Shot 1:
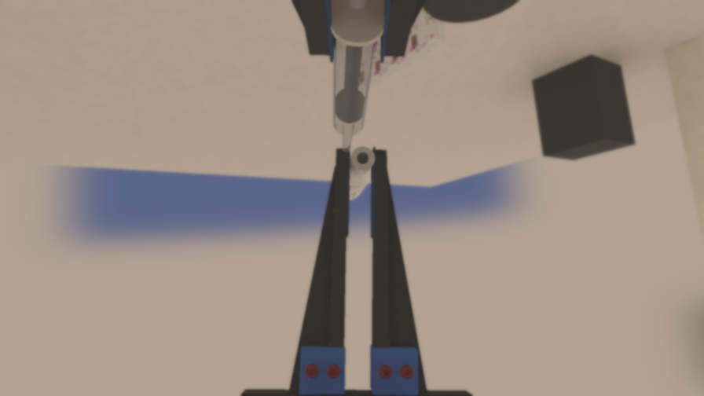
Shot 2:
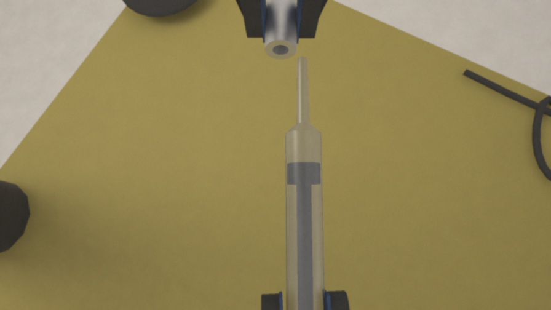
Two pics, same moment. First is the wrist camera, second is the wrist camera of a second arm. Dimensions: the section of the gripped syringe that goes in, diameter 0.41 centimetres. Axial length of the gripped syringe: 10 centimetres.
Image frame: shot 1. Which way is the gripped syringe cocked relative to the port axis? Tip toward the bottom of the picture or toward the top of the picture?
down

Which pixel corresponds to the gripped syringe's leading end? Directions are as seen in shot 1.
x=346, y=148

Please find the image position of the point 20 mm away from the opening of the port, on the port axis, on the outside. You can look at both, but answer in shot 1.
x=367, y=148

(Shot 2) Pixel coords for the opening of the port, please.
x=280, y=50

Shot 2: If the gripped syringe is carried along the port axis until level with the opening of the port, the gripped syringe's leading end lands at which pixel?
x=302, y=57

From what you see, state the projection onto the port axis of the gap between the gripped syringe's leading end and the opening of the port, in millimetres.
0

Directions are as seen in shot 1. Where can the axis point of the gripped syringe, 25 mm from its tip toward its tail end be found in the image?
x=348, y=120

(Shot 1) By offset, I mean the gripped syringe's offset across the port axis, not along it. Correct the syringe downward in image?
Yes

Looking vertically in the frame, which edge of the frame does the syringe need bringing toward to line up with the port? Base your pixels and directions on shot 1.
The bottom edge

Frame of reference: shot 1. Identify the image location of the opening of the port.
x=362, y=158

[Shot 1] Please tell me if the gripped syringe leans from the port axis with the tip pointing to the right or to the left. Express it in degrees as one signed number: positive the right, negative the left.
1

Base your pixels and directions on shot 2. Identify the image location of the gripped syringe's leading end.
x=302, y=58

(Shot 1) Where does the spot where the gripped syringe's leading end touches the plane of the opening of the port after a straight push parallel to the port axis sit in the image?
x=346, y=148

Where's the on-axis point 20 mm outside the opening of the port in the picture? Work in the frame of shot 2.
x=279, y=109

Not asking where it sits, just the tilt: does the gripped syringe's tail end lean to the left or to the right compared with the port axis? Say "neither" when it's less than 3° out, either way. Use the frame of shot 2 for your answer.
neither

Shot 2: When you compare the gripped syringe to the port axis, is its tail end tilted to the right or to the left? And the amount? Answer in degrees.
1° right

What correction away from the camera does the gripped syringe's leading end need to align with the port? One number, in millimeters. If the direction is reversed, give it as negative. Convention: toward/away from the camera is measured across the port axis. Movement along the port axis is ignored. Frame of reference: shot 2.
-4
